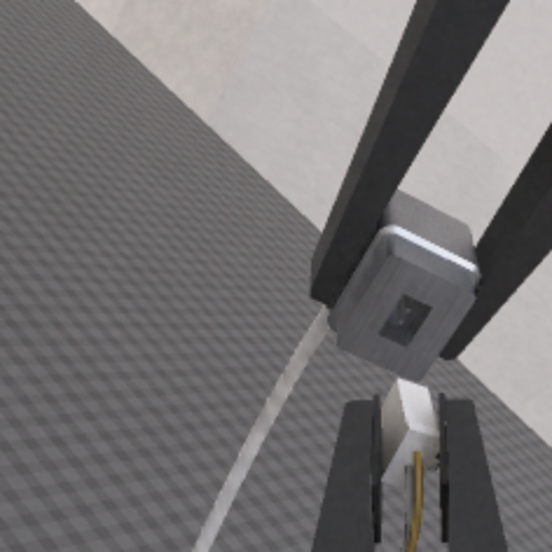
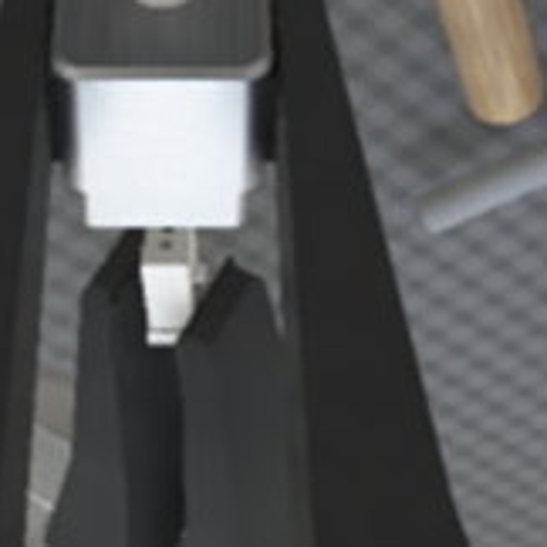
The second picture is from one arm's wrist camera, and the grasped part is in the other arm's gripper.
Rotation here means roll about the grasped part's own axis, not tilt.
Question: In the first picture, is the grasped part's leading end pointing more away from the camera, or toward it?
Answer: Away

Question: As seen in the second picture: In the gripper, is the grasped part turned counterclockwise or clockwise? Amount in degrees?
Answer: 27° counterclockwise

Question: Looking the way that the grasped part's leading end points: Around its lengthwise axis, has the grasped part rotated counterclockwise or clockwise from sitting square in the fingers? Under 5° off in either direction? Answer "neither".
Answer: Clockwise

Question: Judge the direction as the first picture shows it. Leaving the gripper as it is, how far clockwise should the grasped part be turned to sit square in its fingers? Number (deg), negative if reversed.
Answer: -27

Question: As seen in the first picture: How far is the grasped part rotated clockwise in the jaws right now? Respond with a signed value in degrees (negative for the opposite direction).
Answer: 27
